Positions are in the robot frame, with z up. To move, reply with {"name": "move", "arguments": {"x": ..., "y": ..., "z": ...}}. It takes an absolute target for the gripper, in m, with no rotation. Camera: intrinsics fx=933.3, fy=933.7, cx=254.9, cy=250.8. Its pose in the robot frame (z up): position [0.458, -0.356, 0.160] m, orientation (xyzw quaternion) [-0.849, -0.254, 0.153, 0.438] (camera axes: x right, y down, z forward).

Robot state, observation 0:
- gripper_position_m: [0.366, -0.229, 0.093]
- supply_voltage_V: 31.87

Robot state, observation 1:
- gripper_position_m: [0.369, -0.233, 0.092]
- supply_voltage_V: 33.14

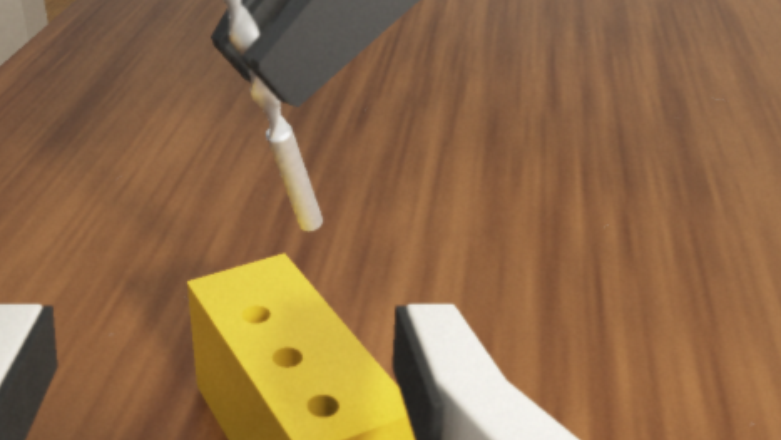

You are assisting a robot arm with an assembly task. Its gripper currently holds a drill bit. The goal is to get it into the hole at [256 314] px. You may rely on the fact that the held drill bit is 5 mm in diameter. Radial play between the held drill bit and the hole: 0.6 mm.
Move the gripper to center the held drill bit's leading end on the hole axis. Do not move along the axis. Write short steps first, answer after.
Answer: Now at [0.369, -0.233, 0.092]
Move by [-0.008, -0.011, 0.000]
x: 0.369 - 0.008 = 0.361
y: -0.233 - 0.011 = -0.244
z: 0.092 + 0.000 = 0.092
So: {"name": "move", "arguments": {"x": 0.361, "y": -0.244, "z": 0.092}}
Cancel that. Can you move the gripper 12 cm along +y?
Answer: {"name": "move", "arguments": {"x": 0.369, "y": -0.113, "z": 0.092}}
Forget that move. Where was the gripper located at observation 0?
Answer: [0.366, -0.229, 0.093]
